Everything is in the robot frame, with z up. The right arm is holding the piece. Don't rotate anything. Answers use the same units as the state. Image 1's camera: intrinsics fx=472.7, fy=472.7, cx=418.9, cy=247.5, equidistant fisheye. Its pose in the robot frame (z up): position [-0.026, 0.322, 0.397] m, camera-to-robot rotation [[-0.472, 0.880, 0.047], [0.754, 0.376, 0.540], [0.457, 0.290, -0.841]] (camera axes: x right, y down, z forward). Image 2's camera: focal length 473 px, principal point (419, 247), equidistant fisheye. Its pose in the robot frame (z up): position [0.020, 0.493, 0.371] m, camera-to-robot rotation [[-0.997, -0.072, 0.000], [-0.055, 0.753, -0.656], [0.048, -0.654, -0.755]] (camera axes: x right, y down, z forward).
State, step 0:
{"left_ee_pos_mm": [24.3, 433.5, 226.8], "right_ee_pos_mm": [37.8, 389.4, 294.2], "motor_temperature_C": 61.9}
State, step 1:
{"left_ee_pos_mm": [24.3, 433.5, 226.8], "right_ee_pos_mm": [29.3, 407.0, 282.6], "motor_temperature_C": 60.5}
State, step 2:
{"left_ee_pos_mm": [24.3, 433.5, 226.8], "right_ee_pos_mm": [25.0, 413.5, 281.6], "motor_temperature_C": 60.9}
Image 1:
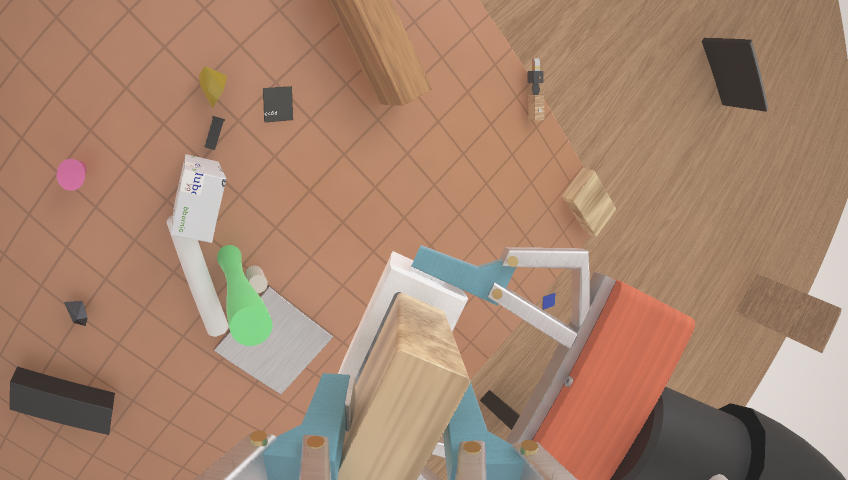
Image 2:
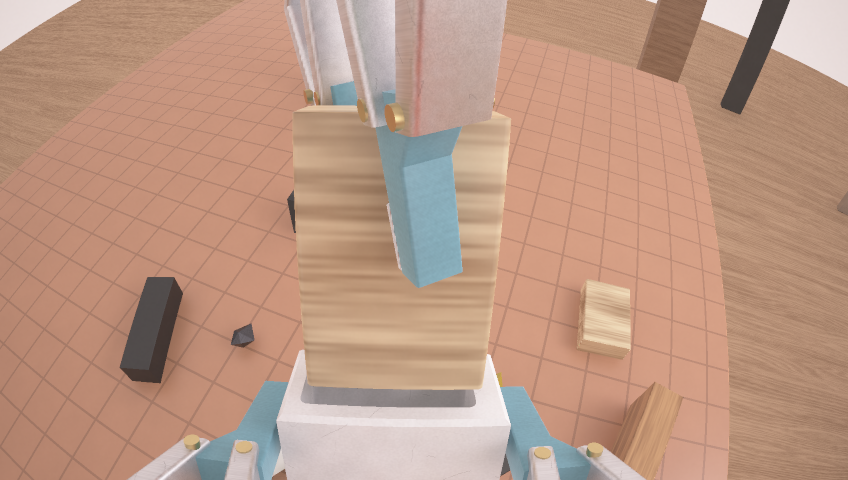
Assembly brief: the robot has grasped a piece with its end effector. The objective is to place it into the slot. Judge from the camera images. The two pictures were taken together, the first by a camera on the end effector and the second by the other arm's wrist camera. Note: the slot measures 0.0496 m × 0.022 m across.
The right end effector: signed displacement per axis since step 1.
[-4.3, 6.5, -1.0]
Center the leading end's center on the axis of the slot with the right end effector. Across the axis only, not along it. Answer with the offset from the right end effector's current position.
[1.9, 0.0, -0.1]
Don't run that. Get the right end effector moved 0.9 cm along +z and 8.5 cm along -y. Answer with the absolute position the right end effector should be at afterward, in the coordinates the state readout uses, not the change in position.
[25.0, 328.5, 290.6]
